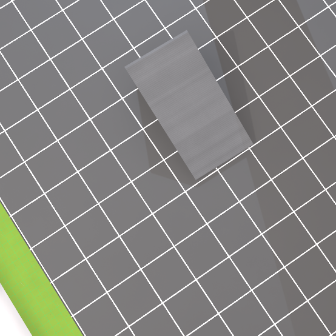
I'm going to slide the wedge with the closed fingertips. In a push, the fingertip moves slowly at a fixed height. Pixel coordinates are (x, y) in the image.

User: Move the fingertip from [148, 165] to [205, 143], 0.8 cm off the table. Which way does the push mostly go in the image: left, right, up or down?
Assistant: right

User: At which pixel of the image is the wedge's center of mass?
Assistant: [183, 95]

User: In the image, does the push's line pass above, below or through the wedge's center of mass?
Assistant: Below it

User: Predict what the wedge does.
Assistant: It slides, and turns counterclockwise by about 25° (seen from above).
